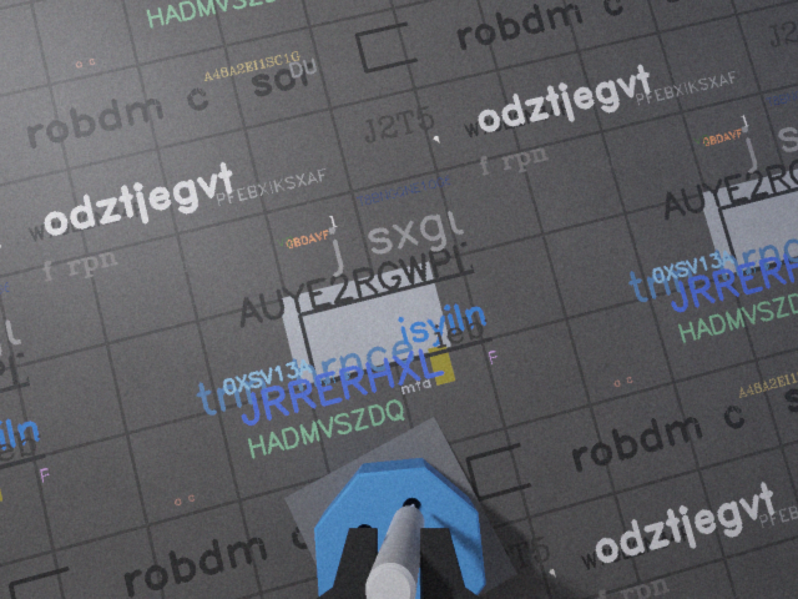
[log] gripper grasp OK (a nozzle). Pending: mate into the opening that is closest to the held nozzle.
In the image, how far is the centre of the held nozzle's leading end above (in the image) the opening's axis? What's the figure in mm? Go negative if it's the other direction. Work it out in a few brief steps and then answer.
Leading end at (413, 506), opening at (412, 507)
Gap along the axis ≈ 9.5 mm
Pushed straight in, it lands at (412, 500)
Its miss has a component of 7.5 px toward the top of the picture
Scale that way ≈ 2.93 px/mm
Offset = 7.5 / 2.93 = 2.6 mm
=> 2.6
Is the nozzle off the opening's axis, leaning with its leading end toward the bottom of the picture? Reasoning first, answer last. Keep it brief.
Leading end at (413, 506)
50 mm back along its center line: (403, 540)
If it were straight, that would be at (418, 548)
The difference has a component of 7.5 px toward the top of the picture
At about 4.19 px/mm, that's 7.5 / 4.19 = 1.8 mm
Its tail end leans asin(1.8 / 50) = 2° that way, so its leading end points toward the bottom of the picture
=> yes
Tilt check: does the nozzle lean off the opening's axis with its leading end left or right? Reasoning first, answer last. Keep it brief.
Leading end at (413, 506)
50 mm back along its center line: (403, 540)
If it were straight, that would be at (418, 548)
The difference has a component of 14.1 px left
At about 3.97 px/mm, that's 14.1 / 3.97 = 3.6 mm
Its tail end leans asin(3.6 / 50) = 4° that way, so its leading end points right
=> right
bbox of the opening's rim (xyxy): [402, 497, 421, 518]
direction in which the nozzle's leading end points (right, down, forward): [0.07, 0.19, 0.98]
